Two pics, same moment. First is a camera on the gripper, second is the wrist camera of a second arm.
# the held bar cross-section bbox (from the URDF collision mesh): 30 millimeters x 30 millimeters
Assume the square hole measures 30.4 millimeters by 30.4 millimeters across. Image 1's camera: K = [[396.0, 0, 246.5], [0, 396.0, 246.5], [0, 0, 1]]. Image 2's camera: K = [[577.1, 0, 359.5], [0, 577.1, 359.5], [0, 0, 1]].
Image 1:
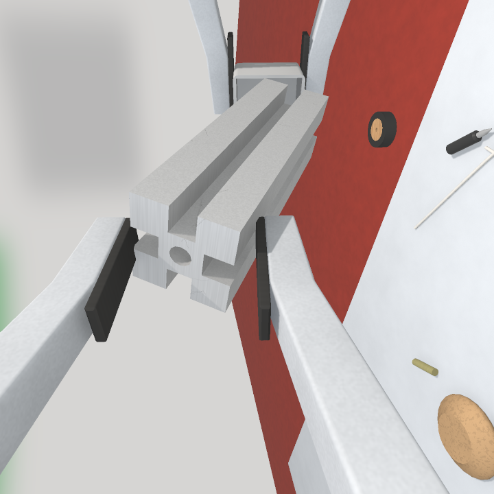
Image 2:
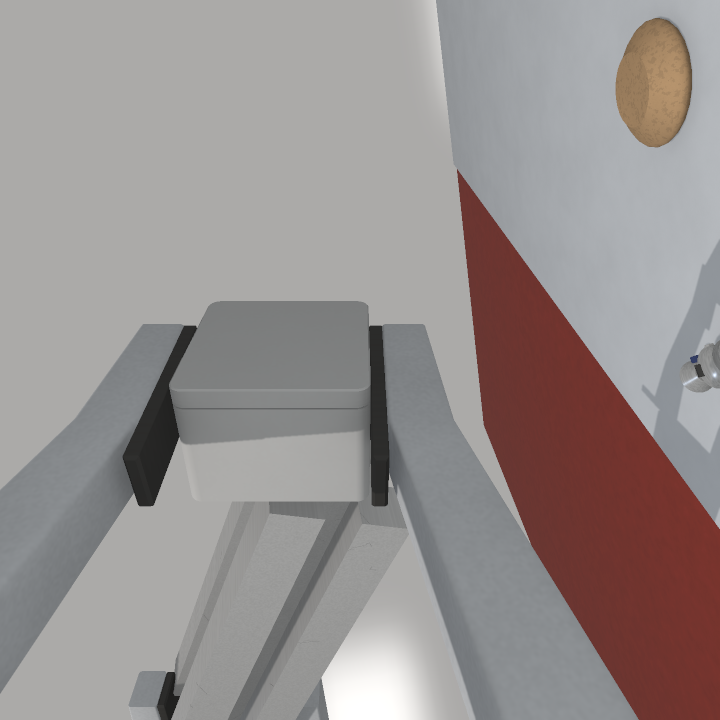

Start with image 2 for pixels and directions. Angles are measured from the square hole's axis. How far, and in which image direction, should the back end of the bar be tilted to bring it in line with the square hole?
20° to the right
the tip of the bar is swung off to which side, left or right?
right
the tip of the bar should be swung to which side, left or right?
left
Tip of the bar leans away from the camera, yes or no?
No
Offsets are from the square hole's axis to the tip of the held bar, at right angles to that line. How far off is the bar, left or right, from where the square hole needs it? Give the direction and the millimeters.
9 mm right
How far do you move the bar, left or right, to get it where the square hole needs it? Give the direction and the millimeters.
9 mm left
